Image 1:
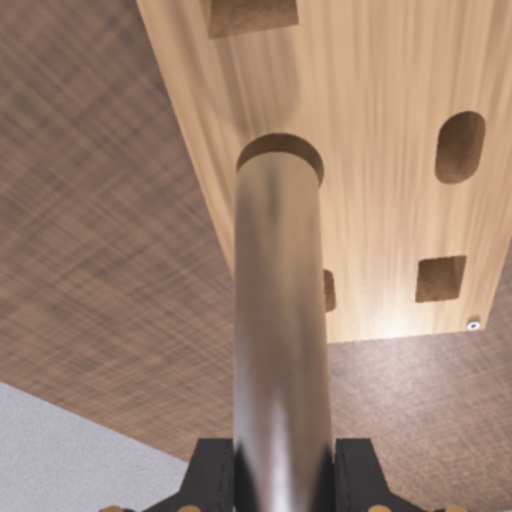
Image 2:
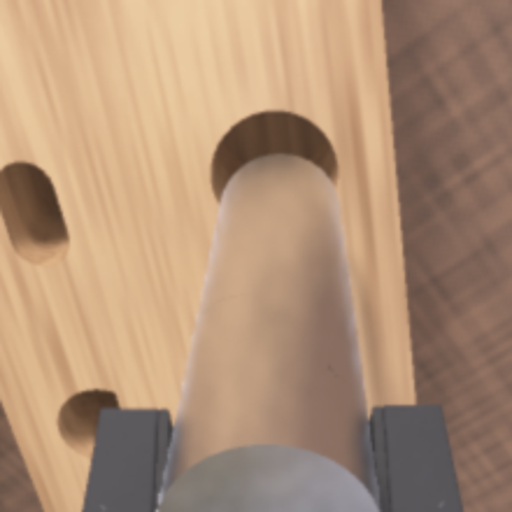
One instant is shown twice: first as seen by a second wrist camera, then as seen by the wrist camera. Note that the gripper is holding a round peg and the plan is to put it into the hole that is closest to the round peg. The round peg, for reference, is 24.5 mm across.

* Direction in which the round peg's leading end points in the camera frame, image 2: [0.03, -0.53, 0.85]
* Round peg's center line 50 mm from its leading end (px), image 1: (280, 339)
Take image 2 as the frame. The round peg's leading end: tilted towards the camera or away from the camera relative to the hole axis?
Away
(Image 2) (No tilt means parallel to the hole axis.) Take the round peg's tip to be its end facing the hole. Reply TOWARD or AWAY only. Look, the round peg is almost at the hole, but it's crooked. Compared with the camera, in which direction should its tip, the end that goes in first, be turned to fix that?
TOWARD
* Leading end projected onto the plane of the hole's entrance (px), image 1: (276, 161)
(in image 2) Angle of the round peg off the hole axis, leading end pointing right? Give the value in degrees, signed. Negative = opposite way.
1
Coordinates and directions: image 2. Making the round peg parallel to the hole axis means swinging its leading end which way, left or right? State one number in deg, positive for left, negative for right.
1
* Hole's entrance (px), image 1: (279, 173)
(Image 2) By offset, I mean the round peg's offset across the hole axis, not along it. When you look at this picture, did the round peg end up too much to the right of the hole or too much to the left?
right
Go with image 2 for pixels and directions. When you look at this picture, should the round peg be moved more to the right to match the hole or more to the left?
left
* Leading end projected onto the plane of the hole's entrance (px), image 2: (279, 195)
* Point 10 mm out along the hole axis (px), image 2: (274, 193)
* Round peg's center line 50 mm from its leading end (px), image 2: (276, 318)
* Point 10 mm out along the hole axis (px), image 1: (279, 198)
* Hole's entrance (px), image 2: (274, 175)
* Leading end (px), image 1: (276, 187)
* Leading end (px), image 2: (279, 214)
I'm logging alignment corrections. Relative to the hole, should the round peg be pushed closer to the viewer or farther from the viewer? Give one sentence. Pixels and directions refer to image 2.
It should be pushed closer to the viewer.
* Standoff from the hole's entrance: 10.6 mm
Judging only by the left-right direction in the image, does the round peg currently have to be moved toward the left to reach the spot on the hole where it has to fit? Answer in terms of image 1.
No
